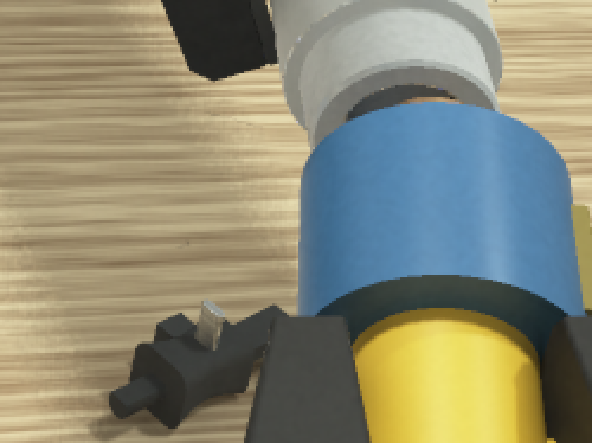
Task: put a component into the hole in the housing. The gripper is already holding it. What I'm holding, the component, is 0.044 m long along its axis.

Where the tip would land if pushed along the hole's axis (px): (425, 112)
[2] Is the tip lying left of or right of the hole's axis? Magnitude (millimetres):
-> Right, 2.0 mm
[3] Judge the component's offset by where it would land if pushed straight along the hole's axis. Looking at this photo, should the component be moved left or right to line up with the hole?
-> It should be moved left.
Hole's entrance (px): (405, 135)
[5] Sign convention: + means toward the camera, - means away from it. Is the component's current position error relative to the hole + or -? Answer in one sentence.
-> The error is +.
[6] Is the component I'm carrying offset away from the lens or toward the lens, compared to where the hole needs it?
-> It's offset toward the lens.
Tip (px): (430, 132)
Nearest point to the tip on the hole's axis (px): (410, 156)
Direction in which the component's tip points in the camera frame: [0.12, -0.64, 0.76]
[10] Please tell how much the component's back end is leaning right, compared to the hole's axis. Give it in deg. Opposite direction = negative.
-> -8
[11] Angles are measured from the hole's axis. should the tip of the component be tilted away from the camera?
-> yes
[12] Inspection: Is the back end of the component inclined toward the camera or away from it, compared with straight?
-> The back end is inclined 3° away from the camera.
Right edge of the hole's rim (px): (467, 122)
